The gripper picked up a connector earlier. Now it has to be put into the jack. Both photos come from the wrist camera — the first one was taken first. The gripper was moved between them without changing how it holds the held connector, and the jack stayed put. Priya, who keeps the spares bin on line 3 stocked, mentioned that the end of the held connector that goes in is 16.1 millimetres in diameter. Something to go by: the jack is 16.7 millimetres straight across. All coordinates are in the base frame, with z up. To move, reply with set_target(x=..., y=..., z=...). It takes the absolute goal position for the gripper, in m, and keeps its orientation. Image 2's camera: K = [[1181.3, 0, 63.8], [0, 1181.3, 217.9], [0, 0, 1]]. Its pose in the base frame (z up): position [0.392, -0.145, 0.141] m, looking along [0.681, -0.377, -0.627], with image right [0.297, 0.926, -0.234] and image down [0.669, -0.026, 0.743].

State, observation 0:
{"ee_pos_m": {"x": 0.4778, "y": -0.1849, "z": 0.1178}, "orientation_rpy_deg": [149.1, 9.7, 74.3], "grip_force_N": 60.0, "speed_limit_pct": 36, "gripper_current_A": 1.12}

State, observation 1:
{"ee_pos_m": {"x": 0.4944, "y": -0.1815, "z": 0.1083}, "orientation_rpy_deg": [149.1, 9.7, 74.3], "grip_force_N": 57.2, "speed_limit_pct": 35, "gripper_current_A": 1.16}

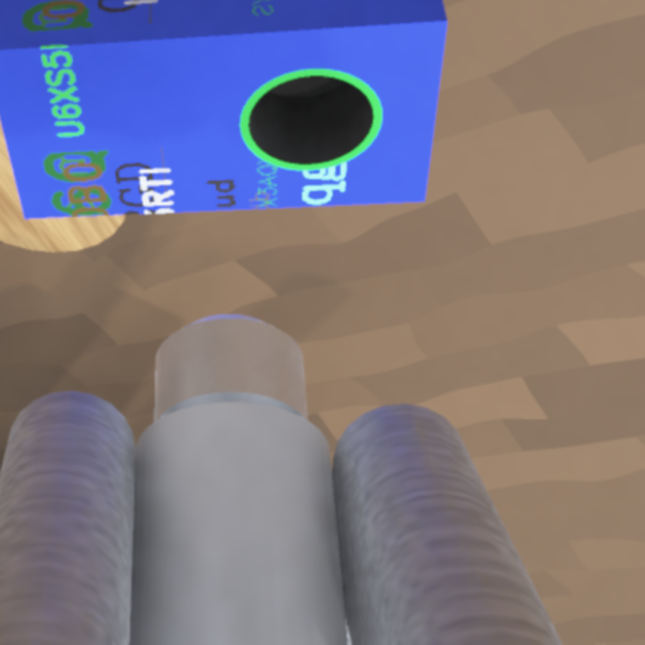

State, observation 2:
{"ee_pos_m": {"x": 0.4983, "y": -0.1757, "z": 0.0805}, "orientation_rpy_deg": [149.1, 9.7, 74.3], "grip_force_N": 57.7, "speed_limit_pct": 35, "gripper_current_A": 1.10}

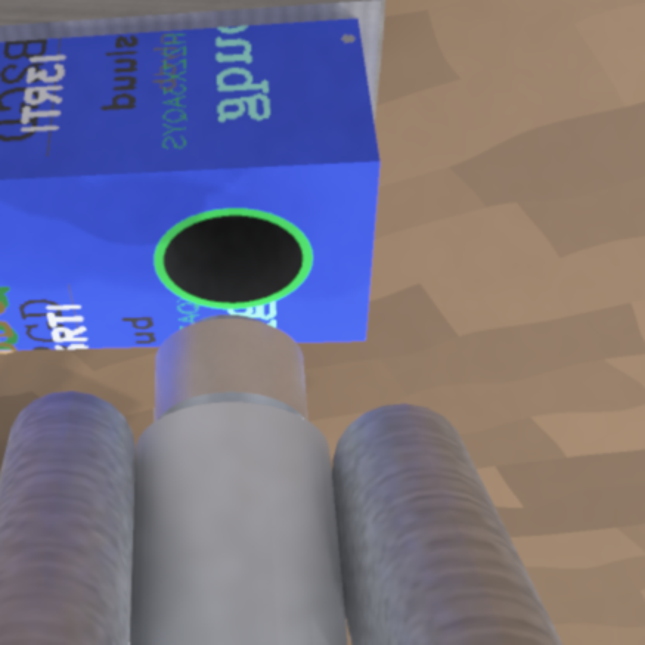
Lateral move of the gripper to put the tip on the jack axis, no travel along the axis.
set_target(x=0.5004, y=-0.1753, z=0.0804)
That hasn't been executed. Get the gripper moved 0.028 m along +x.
set_target(x=0.5263, y=-0.1757, z=0.0805)
